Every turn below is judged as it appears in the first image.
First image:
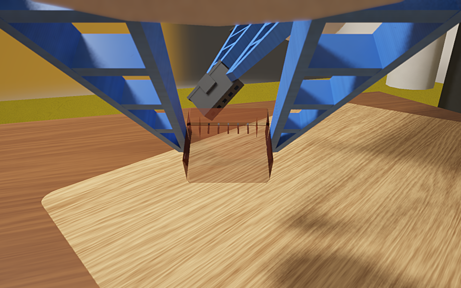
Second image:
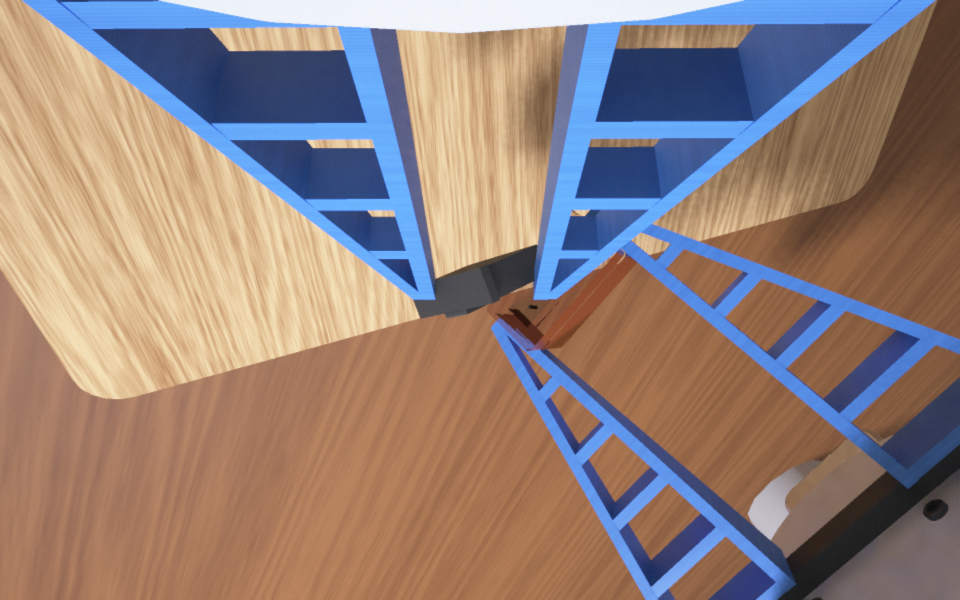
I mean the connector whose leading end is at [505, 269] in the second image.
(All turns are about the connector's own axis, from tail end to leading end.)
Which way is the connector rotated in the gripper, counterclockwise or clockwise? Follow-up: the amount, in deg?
29° clockwise
